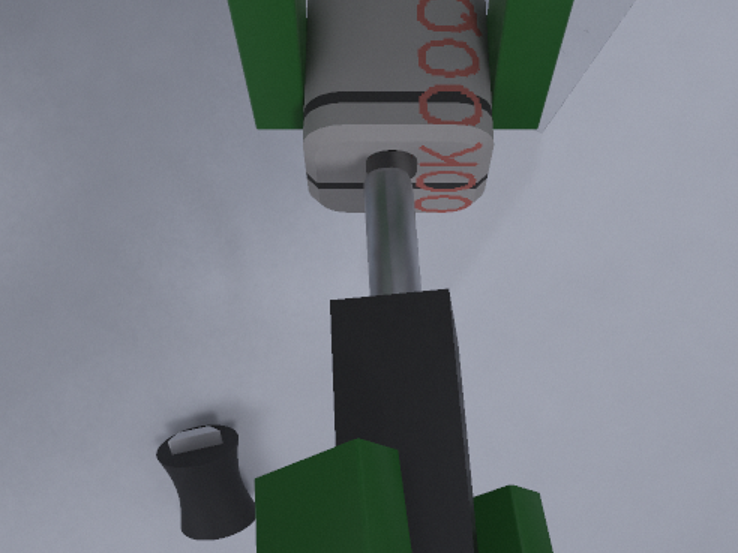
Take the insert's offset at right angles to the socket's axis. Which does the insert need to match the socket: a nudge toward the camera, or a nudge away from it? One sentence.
It needs a nudge away from the camera.
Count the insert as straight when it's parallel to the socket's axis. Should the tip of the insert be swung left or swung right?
It should be swung right.
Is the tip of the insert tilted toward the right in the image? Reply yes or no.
no
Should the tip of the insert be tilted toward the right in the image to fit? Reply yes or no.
yes
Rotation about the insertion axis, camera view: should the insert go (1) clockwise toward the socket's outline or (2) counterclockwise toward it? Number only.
1
